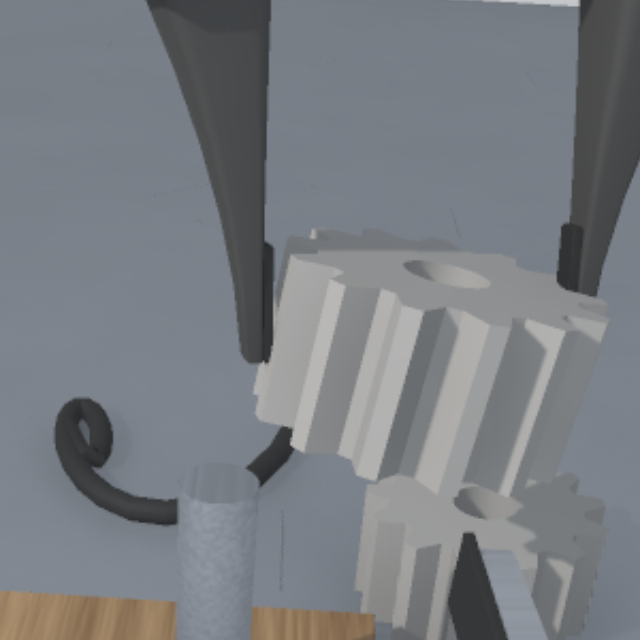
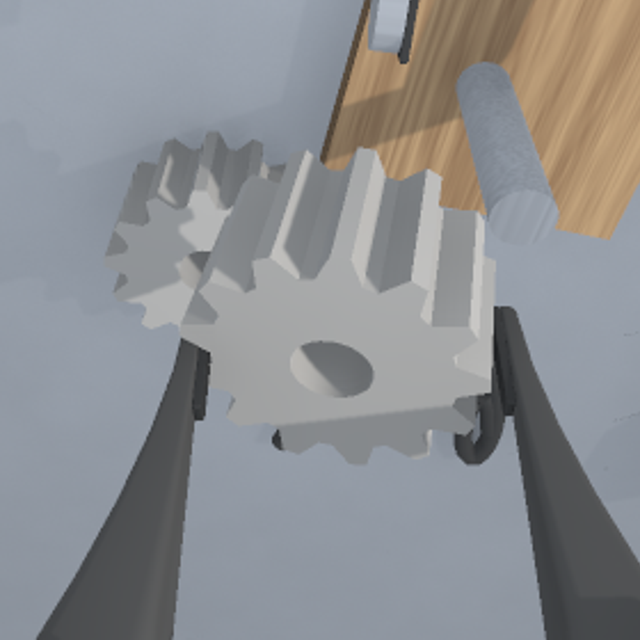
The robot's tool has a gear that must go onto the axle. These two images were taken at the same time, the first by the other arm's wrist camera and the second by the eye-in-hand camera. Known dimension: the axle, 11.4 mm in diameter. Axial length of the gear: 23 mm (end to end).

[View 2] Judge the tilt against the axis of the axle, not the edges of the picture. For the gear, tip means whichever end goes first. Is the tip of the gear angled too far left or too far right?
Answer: Too far right
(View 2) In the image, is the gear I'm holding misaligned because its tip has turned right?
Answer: Yes
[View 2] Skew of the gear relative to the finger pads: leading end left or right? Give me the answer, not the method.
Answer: right
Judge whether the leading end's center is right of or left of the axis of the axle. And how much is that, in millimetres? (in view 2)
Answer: 27.7 mm left
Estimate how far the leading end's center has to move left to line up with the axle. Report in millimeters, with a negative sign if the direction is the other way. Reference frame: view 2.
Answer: -27.7
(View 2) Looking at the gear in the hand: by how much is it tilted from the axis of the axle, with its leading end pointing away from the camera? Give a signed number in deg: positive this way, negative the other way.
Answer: -2
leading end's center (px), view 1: (402, 428)
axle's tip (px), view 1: (218, 482)
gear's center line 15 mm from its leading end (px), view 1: (431, 328)
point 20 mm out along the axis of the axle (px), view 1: (224, 351)
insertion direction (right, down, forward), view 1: [0.00, 0.82, 0.57]
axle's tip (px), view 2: (523, 218)
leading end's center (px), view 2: (357, 255)
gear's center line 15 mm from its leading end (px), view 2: (341, 327)
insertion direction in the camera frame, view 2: [-0.01, -0.50, 0.87]
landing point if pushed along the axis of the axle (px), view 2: (356, 238)
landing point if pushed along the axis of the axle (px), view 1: (398, 455)
